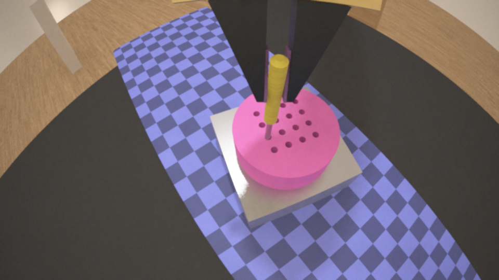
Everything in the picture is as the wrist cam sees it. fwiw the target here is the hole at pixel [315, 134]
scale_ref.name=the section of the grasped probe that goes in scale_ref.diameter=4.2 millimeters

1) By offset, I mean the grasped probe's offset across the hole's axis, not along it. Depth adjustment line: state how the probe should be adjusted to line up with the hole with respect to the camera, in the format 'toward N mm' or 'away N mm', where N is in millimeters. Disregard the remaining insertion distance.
away 16.6 mm
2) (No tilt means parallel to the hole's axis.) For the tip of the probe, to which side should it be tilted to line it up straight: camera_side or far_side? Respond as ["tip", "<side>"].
["tip", "camera_side"]
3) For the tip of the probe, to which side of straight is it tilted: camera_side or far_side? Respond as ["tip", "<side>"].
["tip", "far_side"]
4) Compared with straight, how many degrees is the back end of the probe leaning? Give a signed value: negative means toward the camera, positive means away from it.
-5.9°
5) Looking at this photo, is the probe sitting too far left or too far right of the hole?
It's sitting too far left.
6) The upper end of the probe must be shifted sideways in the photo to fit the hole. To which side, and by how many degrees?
Left, 3.5°
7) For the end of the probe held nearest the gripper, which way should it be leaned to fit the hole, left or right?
left
